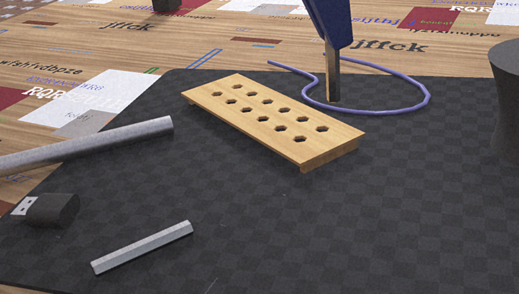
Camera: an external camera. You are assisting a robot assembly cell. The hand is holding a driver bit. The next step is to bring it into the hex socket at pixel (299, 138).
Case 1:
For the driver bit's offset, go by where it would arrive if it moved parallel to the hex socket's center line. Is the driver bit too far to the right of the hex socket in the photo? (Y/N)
Y
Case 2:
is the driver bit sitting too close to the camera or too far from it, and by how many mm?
too close to the camera, 2 mm
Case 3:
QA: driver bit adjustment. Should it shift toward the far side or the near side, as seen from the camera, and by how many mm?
Far side, 2 mm
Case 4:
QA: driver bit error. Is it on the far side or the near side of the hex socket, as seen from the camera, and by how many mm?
Near side, 2 mm
